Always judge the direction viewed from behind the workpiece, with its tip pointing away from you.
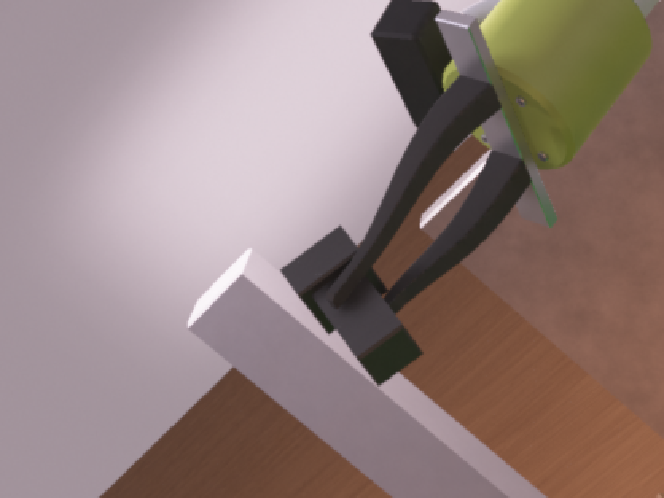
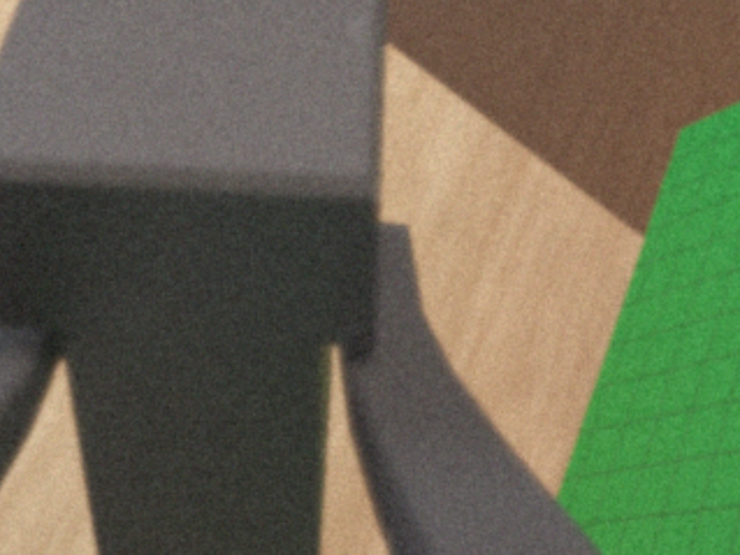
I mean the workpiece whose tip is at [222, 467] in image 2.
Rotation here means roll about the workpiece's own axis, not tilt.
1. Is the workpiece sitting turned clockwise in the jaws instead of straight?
Yes
